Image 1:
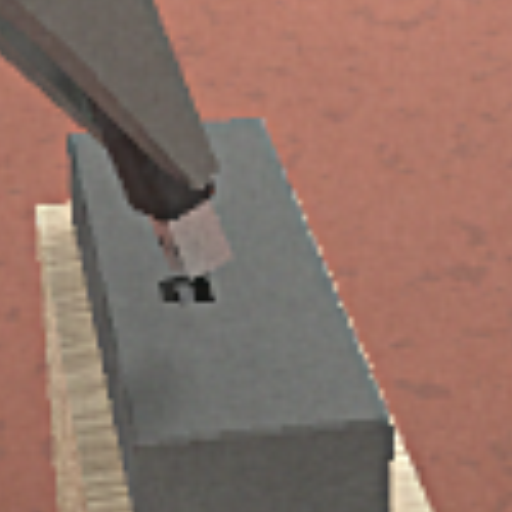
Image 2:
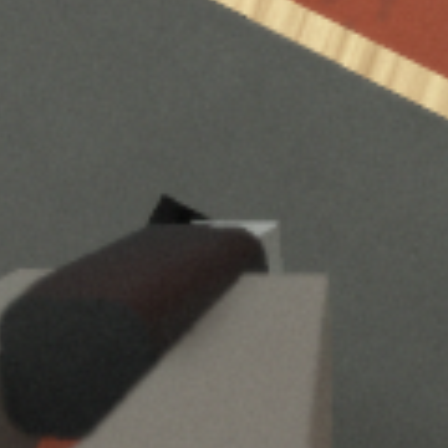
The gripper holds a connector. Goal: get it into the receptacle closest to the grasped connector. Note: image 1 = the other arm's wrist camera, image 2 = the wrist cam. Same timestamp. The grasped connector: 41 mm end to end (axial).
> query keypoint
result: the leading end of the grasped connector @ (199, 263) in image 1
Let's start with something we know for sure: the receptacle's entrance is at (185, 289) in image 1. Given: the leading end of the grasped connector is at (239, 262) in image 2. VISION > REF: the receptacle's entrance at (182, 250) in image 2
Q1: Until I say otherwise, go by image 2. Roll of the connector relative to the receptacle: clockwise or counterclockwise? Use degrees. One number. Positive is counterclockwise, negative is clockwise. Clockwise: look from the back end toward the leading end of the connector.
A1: 26.6

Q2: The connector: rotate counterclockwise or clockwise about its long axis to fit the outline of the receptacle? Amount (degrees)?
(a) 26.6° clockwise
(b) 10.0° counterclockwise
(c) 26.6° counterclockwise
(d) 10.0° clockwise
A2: a

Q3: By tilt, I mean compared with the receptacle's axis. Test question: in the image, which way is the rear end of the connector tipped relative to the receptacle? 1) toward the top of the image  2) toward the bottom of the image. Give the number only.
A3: 2

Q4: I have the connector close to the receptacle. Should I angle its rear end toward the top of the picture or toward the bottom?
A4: Top

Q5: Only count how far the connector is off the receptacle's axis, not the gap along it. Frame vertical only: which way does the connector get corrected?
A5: Toward the top

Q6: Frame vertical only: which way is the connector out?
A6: Toward the bottom

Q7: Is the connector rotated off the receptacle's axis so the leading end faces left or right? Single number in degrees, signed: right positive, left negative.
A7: 8.2

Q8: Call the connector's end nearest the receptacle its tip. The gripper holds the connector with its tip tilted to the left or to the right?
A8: The tip is tilted to the right.

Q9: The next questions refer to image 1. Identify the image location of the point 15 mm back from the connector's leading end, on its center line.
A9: (166, 182)

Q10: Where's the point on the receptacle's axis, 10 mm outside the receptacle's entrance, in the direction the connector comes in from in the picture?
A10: (183, 234)

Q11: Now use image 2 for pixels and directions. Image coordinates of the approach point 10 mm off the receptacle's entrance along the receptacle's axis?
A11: (164, 241)

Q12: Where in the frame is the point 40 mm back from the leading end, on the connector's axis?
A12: (77, 368)

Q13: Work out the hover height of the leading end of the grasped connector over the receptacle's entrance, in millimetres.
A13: 8 mm

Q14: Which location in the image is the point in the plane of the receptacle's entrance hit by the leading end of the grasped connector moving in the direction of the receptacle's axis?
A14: (250, 269)

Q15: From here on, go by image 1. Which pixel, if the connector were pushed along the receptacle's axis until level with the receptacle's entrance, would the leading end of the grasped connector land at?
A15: (201, 310)

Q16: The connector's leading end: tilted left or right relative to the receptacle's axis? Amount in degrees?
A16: Right, 17.1°

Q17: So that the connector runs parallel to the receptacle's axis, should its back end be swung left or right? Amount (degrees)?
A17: Right, 17.1°
